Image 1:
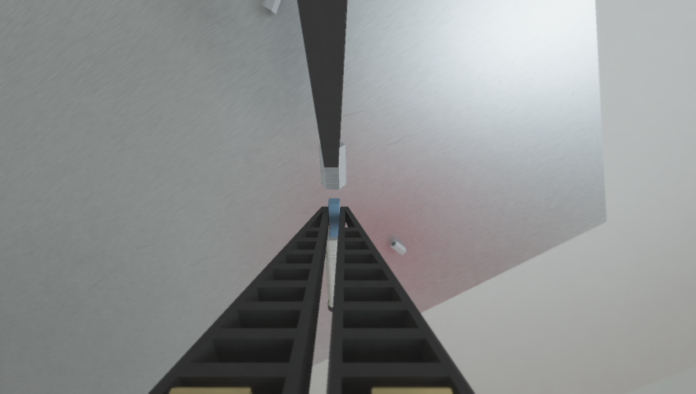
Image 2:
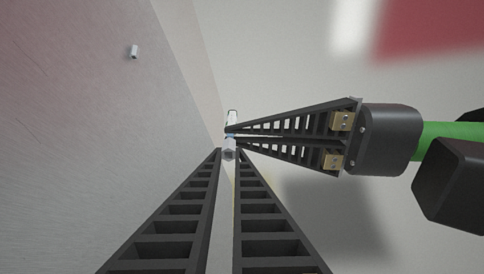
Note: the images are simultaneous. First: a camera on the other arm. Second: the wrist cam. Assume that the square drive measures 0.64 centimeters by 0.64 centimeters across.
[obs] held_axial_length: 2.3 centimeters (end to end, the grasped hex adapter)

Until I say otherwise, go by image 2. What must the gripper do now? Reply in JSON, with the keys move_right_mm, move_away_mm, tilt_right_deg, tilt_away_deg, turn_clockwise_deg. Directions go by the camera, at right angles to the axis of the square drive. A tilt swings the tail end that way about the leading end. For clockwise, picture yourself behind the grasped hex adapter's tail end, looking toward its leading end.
{"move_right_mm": 0.0, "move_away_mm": 0.0, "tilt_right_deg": 0, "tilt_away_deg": 0, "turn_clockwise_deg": 0}
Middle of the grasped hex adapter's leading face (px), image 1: (333, 184)
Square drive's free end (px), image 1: (334, 200)
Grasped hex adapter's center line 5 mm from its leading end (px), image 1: (333, 176)
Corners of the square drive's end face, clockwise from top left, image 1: (328, 198), (339, 198), (339, 203), (328, 203)
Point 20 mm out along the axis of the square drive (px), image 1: (332, 168)
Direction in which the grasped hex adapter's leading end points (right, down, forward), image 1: [0.00, 0.87, 0.50]
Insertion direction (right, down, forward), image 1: [0.00, 0.87, 0.50]
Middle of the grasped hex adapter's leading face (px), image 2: (229, 143)
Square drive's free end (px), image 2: (230, 138)
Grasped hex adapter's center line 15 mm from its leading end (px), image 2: (228, 150)
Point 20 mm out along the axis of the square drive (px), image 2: (229, 147)
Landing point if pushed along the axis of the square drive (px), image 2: (230, 138)
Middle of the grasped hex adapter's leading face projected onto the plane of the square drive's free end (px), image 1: (334, 200)
